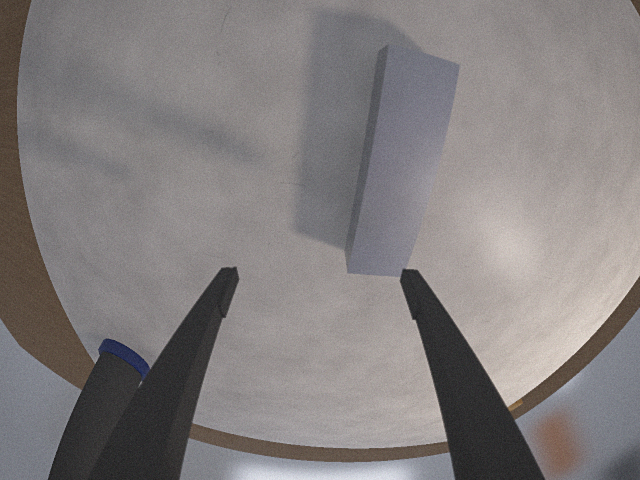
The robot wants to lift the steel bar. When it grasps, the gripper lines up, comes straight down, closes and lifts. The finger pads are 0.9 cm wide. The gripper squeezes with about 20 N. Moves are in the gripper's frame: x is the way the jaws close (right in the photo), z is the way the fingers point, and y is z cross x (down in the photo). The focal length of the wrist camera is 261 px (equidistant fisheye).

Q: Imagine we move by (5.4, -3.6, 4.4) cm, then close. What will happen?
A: It's held firmly, and lifts cleanly.
